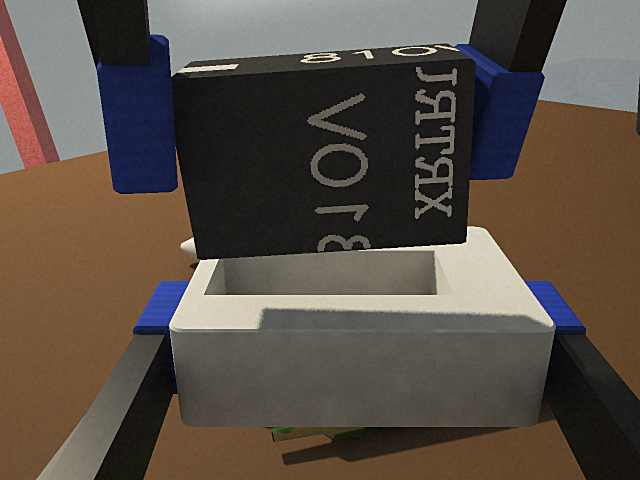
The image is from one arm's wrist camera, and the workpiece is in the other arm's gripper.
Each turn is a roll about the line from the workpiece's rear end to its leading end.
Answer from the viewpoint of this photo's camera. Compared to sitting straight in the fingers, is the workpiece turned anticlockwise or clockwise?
clockwise
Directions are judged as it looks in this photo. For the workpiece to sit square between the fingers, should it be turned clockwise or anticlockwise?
anticlockwise
